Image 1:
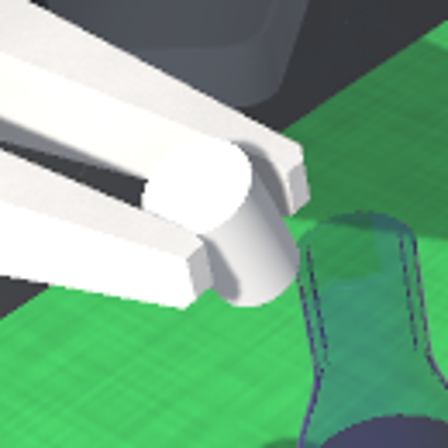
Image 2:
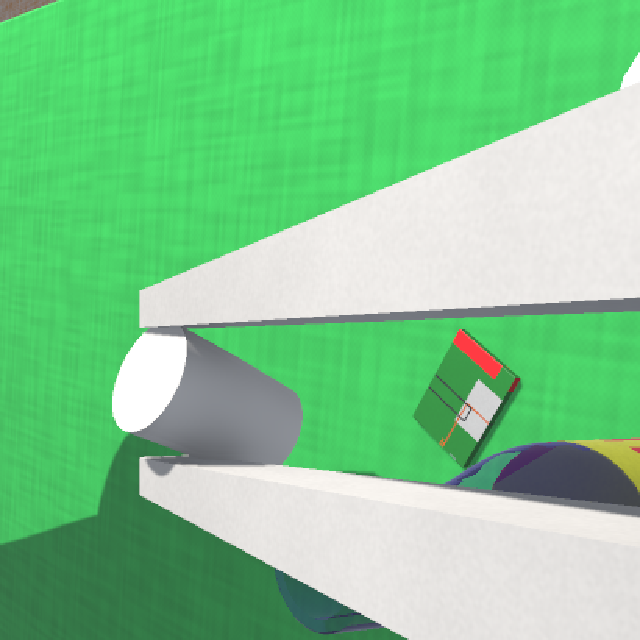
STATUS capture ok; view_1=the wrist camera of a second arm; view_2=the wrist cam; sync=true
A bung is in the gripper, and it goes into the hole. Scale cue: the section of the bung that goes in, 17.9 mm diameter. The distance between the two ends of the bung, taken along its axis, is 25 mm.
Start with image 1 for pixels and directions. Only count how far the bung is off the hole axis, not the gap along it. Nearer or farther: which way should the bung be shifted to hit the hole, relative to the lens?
Farther
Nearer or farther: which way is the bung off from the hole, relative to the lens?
Nearer
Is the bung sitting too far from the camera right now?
No
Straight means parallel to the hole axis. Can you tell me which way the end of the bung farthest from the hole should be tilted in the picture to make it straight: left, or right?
Right
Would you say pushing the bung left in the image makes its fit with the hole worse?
Yes
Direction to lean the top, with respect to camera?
Away from the camera.
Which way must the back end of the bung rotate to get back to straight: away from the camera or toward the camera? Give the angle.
Away from the camera, 16°
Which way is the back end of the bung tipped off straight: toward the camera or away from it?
The back end is tipped toward the camera.
